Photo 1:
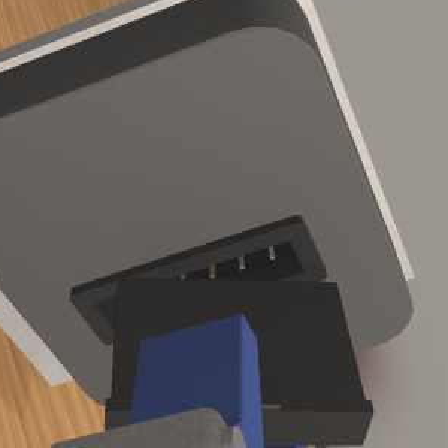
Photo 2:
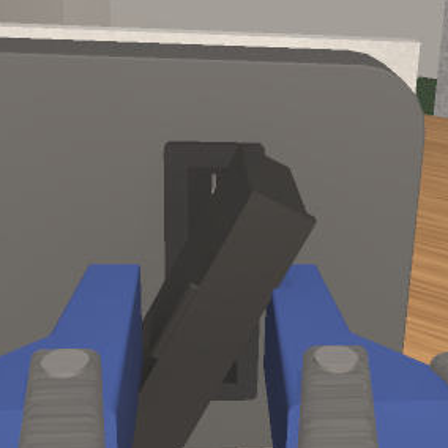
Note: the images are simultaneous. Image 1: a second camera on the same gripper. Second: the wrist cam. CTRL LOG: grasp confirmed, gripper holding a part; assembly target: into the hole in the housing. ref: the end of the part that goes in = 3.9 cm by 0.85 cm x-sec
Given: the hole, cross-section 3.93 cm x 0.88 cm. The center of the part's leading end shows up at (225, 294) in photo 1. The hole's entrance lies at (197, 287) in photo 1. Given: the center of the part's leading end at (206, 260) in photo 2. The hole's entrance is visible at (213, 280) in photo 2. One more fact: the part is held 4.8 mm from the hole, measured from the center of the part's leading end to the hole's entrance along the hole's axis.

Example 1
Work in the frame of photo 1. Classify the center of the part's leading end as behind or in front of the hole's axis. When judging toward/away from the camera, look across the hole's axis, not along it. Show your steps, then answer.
Photo 1: leading end at (225, 294), hole at (197, 287)
Photo 2: leading end at (206, 260), hole at (213, 280)
Let g be the gap along the axis, d the offset away from photo 1's camera, and s the offset to the right in photo 1
s ≈ 5.0 mm
In photo 1 it looks 1.5 mm out along the axis: 0.75 g + 0.67 d - 0.02 s = 1.5
In photo 2 it looks -1.1 mm across the axis (right is positive): 0.93 d + 0.35 s = -1.1
Solving: g = 4.9 mm, d = -3.1 mm
Final answer: In front

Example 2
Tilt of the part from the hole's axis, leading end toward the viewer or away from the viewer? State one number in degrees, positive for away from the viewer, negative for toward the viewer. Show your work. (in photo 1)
If it were straight, the part would be seen about 49° from end-on
It's seen about 50° from end-on
Its tail end leans 50 - 49 = 1° away from the viewer, so its leading end points toward the viewer
Final answer: -1

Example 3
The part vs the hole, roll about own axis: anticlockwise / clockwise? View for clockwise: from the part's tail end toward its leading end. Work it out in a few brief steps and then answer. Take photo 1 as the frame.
Across its leading end, its midline runs from (116, 292) to (332, 296)
Matched to the hole, that would run from (127, 325) to (329, 262)
So it's rolled about 27° clockwise
Final answer: Clockwise

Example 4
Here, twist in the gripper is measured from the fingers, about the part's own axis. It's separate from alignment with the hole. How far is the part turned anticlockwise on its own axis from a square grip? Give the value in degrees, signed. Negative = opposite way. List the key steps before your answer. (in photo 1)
Across its leading end, its midline runs from (116, 292) to (332, 296)
Square in the fingers, that would run from (127, 325) to (329, 262)
So it's rolled about 27° clockwise
Final answer: -27
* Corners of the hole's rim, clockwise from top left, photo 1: (92, 303), (289, 240), (304, 272), (113, 331)
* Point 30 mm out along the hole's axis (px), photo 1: (204, 437)
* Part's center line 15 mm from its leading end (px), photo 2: (207, 301)
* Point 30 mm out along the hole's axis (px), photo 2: (214, 374)
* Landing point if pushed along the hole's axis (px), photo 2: (206, 248)
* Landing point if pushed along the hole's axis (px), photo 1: (224, 274)

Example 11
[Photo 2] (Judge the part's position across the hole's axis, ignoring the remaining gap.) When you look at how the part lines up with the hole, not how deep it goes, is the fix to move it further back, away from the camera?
Yes
